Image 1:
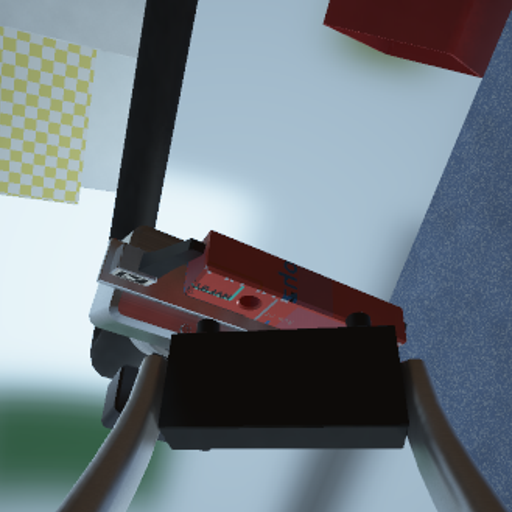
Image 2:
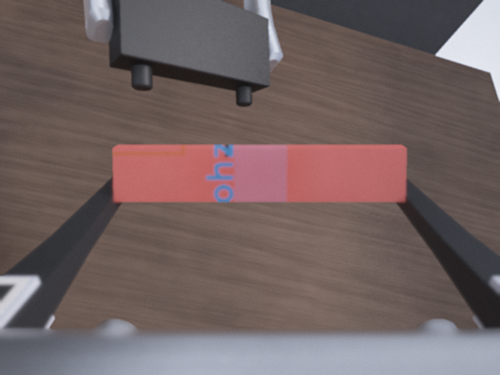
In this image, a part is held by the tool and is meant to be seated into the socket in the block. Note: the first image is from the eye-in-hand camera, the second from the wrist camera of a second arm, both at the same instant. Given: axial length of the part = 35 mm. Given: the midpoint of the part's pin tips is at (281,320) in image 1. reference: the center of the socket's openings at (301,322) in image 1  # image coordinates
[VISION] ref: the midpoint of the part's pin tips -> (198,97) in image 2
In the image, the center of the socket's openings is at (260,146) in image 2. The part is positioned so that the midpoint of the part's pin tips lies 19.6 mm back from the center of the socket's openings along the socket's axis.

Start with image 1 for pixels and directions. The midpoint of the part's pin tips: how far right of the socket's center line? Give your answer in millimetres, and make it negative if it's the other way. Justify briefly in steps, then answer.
Leading end at (281,320), socket at (301,322)
Gap along the axis ≈ 19.6 mm
Pushed straight in, it lands at (282,266)
Its miss has a component of 18.7 px left
Scale that way ≈ 3.08 px/mm
Offset = 18.7 / 3.08 = 6.1 mm
Final answer: -6.1
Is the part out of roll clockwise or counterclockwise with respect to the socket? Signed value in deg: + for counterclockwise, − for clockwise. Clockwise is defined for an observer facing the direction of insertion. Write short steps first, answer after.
Across its leading end, its midline runs from (198,324) to (369,317)
Matched to the socket, that would run from (205,291) to (350,346)
So it's rolled about 38° counterclockwise
Final answer: +38
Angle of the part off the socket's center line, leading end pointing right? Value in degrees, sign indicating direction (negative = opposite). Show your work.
Leading end at (281,320)
30 mm back along its center line: (281,418)
If it were straight, that would be at (280,420)
The difference has a component of 0.6 px right
At about 4.0 px/mm, that's 0.6 / 4.0 = 0.2 mm
Its tail end leans asin(0.2 / 30) = 0° that way
Final answer: 0
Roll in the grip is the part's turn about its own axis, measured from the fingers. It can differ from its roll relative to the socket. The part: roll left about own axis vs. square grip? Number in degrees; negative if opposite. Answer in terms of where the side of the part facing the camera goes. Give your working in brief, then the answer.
Across its leading end, its midline runs from (198,324) to (369,317)
Square in the fingers, that would run from (196,320) to (369,321)
So it's rolled about 5° left
Final answer: +5
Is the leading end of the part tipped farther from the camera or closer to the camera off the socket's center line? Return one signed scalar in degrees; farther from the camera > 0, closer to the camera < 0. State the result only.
+3
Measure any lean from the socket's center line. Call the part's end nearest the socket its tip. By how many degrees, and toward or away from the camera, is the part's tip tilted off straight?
3 degrees, away from the camera.
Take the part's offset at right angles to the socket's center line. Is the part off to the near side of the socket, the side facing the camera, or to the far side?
near
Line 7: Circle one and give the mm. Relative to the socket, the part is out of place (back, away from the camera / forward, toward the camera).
Forward, toward the camera, 31.0 mm
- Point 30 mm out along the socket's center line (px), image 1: (302,400)
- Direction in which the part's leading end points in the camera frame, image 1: [0.06, -0.80, 0.59]
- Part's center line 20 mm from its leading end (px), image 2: (197,43)
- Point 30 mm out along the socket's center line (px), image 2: (260,46)
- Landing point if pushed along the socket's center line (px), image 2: (199,151)
